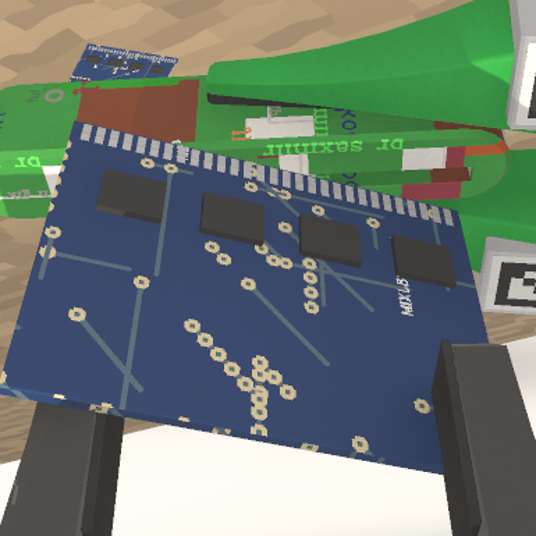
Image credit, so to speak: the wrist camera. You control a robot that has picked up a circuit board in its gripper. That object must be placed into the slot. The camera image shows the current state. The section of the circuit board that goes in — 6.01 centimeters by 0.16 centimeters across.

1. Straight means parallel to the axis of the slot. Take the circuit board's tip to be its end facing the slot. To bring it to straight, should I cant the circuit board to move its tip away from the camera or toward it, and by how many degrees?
Tip toward the camera, 7.5°
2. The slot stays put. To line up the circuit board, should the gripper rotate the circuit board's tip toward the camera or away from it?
Rotate the tip 7.5° toward the camera.
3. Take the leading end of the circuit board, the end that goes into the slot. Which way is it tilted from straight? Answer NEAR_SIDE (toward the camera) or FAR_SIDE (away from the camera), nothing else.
FAR_SIDE
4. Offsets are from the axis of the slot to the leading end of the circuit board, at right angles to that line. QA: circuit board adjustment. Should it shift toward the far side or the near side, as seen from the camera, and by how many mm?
Far side, 6.2 mm
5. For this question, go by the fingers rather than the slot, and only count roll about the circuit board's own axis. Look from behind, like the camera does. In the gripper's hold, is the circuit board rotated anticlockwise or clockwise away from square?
It's rotated clockwise by 18.0 degrees.
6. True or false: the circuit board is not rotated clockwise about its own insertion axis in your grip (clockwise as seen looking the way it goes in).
False
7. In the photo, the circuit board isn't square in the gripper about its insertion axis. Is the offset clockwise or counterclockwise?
Clockwise
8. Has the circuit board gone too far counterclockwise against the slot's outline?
No
